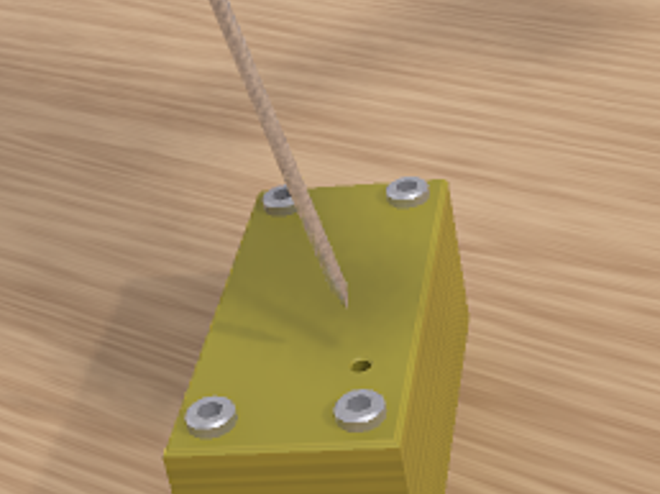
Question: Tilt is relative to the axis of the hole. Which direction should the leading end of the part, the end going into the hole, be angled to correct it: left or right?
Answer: left
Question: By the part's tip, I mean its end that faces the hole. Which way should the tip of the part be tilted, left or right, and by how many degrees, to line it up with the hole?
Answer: Left, 9.8 degrees
